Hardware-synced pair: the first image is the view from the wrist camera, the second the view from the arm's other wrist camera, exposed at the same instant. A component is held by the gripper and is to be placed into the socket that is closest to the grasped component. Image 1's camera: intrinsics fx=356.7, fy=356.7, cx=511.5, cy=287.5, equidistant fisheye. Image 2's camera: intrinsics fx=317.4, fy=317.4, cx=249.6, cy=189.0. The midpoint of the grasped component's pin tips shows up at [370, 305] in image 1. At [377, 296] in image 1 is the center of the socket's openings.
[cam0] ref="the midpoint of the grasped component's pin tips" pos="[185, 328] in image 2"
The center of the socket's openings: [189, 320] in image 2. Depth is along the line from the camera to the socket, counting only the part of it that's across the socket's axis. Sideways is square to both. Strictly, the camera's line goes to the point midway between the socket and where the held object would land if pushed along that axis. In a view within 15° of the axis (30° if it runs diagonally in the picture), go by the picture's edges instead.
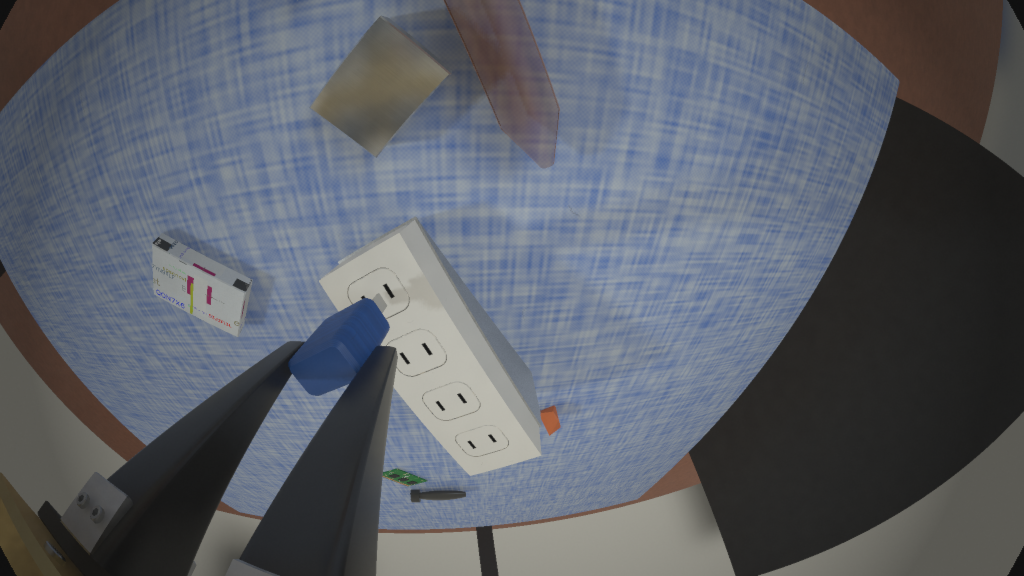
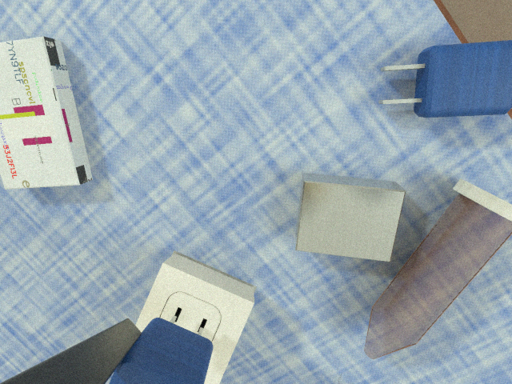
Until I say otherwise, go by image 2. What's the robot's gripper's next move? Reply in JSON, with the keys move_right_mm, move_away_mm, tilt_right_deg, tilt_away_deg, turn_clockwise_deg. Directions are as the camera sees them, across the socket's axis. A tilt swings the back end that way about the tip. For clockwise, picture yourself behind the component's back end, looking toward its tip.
{"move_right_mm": 0.0, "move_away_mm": 0.0, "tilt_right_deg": 0, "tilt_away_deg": -1, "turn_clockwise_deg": 0}

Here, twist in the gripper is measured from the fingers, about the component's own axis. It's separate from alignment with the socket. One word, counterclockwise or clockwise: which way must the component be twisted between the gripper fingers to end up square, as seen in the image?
clockwise

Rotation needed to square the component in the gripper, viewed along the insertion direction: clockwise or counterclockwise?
Clockwise

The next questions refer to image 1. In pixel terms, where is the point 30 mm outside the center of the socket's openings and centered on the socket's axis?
[350, 331]

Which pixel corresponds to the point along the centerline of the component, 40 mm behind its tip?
[329, 361]

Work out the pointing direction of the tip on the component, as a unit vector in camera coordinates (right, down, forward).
[0.00, -0.40, 0.92]

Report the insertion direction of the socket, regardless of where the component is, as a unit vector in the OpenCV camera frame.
[0.00, -0.39, 0.92]

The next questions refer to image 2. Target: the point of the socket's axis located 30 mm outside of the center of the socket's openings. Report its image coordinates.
[174, 352]

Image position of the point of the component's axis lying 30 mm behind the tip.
[167, 365]

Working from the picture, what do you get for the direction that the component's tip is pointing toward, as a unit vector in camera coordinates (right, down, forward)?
[0.01, 0.01, 1.00]

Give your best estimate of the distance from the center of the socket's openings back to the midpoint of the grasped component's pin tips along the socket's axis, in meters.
0.0087 m

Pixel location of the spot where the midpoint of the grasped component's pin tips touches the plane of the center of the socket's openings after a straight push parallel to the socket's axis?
[189, 320]

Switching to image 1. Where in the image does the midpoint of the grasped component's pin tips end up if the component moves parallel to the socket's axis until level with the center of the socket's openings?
[377, 296]
